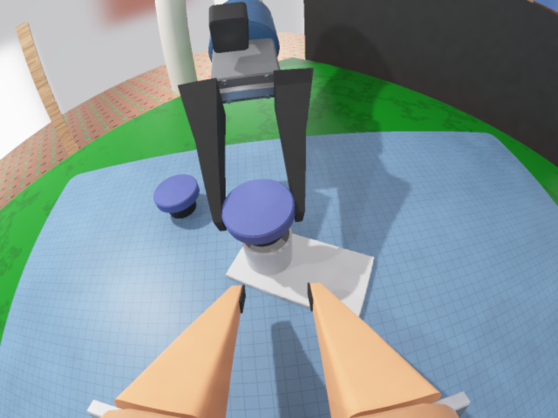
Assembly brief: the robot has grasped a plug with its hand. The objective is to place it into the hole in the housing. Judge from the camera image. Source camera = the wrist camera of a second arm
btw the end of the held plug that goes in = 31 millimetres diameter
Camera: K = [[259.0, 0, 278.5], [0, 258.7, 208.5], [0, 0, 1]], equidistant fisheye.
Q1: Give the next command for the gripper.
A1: Swing the plug's upper end 4.1 degrees right and 5.0 degrees to the far side, pivoting on its leading end. Move the plug 0.9 mm right and 1.4 mm to the near side. Then guide it straight in.
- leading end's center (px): (263, 228)
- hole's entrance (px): (265, 233)
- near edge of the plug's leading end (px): (266, 246)
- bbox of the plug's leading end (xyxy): [242, 210, 284, 246]
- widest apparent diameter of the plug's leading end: 43 px
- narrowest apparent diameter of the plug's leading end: 35 px
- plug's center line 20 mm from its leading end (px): (258, 209)
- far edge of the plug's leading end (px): (260, 211)
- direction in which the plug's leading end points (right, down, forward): [0.11, 0.60, 0.79]
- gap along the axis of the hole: 4.2 mm
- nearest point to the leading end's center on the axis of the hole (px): (265, 229)
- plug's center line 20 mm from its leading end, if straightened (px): (260, 207)
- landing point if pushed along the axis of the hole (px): (264, 231)
